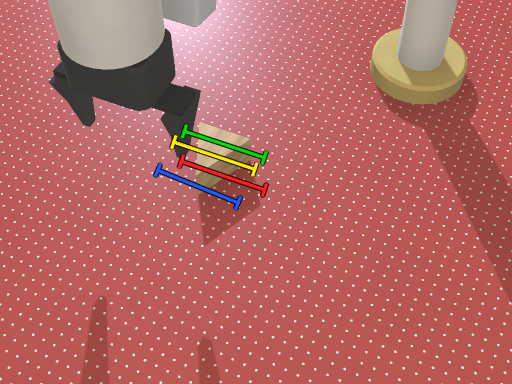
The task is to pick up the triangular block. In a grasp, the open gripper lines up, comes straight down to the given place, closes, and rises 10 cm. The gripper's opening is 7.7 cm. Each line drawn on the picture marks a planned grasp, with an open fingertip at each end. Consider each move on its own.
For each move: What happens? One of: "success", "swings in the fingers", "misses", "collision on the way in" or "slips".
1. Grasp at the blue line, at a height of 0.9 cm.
success
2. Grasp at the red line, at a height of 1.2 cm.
success
